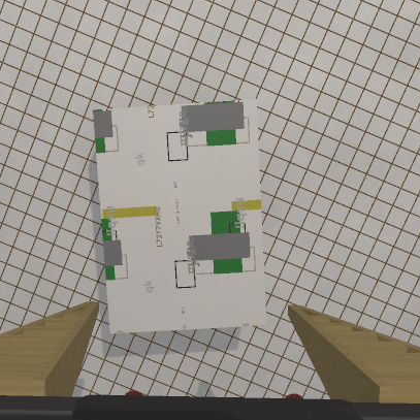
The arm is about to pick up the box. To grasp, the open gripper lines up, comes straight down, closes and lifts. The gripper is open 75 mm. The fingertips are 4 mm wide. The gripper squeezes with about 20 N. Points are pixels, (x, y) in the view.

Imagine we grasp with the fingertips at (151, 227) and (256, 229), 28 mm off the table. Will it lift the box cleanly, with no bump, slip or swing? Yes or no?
No
